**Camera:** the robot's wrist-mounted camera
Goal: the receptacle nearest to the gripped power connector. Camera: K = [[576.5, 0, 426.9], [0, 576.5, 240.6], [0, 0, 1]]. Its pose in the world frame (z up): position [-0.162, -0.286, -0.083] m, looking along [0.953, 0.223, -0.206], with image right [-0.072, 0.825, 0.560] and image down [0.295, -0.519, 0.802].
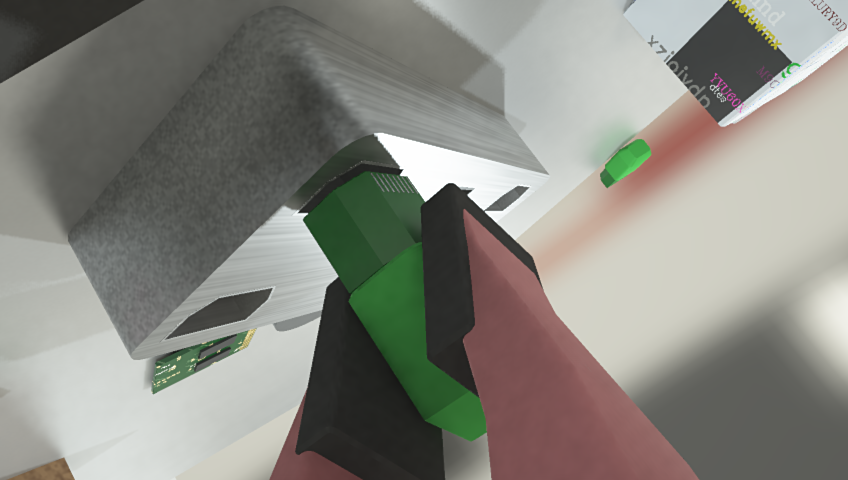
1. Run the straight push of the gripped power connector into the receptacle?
Yes. It's lined up and straight, so slide it straight in.
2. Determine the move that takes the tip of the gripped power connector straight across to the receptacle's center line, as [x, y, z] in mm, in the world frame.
[0.0, 0.0, 0.0]
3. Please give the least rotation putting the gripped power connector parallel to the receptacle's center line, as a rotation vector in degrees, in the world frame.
[0, 0, 0]
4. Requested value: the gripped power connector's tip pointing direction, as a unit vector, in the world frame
[0.00, 0.00, -1.00]
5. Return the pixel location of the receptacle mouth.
(358, 190)
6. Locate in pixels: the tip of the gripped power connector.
(362, 195)
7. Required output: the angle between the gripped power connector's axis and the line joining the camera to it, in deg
71
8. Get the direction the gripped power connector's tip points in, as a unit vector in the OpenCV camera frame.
[-0.56, -0.81, 0.20]
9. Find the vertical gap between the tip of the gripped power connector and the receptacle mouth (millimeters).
1.1
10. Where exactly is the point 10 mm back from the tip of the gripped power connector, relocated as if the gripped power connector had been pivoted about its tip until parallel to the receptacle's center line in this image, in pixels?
(396, 245)
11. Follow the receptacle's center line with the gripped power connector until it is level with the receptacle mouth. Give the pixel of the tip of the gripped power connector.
(358, 190)
